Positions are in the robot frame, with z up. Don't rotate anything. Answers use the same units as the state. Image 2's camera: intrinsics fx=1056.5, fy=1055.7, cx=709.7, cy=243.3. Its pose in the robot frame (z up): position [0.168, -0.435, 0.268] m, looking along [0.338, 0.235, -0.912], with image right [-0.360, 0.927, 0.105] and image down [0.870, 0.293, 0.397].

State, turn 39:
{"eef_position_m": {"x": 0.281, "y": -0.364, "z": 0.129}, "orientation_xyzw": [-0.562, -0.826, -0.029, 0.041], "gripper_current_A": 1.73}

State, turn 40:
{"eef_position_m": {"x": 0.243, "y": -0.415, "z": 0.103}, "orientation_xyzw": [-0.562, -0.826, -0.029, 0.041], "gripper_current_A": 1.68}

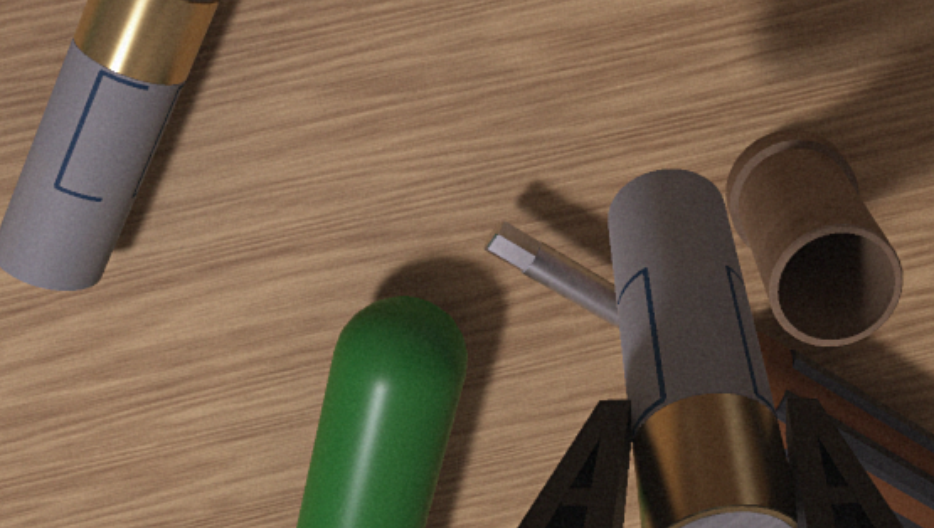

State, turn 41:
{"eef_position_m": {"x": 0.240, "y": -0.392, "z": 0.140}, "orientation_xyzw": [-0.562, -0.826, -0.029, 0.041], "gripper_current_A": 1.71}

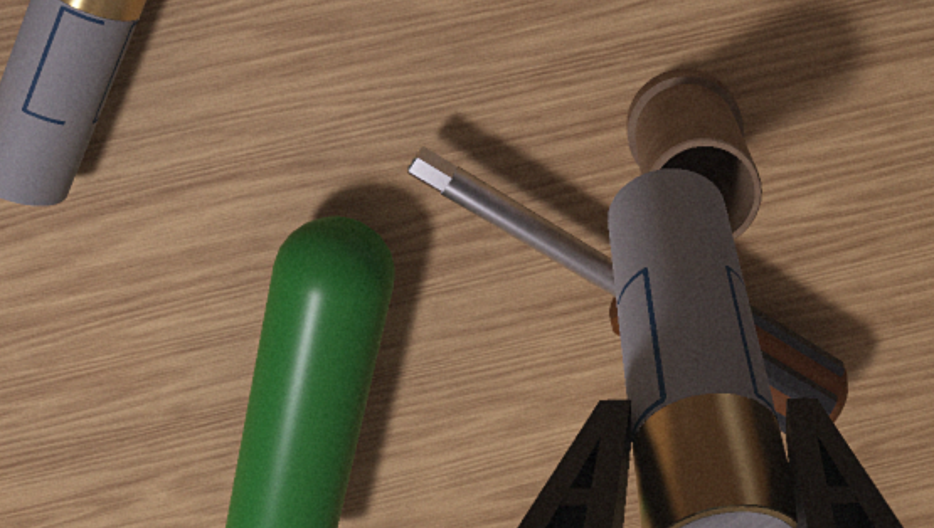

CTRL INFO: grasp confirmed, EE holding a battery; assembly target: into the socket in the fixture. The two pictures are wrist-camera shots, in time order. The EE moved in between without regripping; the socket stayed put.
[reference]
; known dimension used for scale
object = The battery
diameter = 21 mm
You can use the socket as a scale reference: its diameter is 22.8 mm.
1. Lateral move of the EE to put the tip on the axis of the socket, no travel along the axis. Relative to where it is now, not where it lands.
{"x": 0.008, "y": 0.014, "z": 0.000}

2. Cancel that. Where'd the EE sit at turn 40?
{"x": 0.243, "y": -0.415, "z": 0.103}
